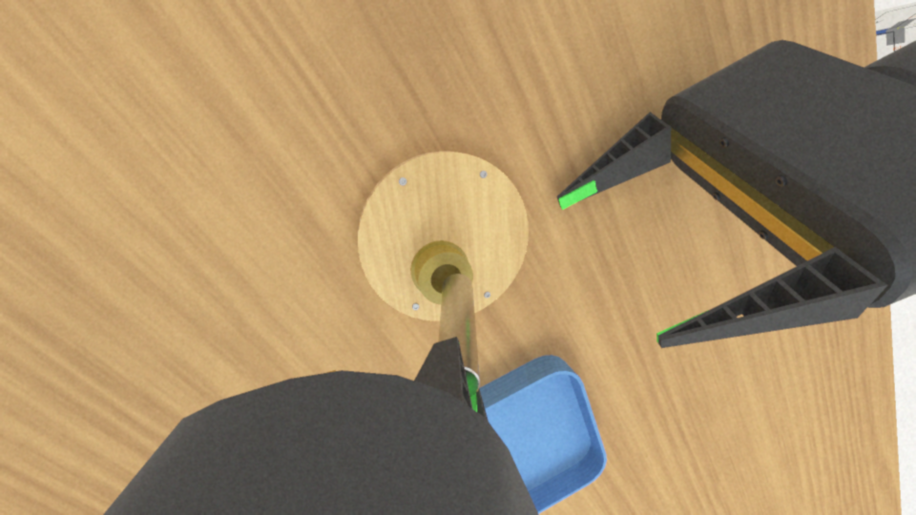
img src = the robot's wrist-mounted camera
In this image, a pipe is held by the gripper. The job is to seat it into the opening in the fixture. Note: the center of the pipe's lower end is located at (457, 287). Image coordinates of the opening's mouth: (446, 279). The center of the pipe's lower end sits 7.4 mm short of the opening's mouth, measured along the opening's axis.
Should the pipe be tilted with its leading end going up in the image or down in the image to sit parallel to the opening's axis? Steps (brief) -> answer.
Leading end at (457, 287)
30 mm back along its center line: (457, 318)
If it were straight, that would be at (473, 310)
The difference has a component of 6.9 px down in the image
At about 1.87 px/mm, that's 6.9 / 1.87 = 3.7 mm
Its rear end leans asin(3.7 / 30) = 7° that way, so its leading end points up in the image
So: down
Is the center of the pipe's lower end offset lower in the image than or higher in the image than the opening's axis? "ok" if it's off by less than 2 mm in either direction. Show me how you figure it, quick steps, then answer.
Leading end at (457, 287), opening at (446, 279)
Gap along the axis ≈ 7.4 mm
Pushed straight in, it lands at (454, 282)
Its miss has a component of 4.0 px down in the image
Scale that way ≈ 1.62 px/mm
Offset = 4.0 / 1.62 = 2.5 mm
So: lower
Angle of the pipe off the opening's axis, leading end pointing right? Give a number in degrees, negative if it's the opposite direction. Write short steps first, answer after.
Leading end at (457, 287)
30 mm back along its center line: (457, 318)
If it were straight, that would be at (473, 310)
The difference has a component of 15.3 px left
At about 2.01 px/mm, that's 15.3 / 2.01 = 7.6 mm
Its rear end leans asin(7.6 / 30) = 15° that way, so its leading end points right
So: 15
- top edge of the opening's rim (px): (446, 264)
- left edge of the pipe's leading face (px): (442, 286)
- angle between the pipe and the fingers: 0°
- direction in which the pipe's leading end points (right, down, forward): [0.00, -0.43, 0.90]
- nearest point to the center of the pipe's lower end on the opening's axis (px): (449, 284)
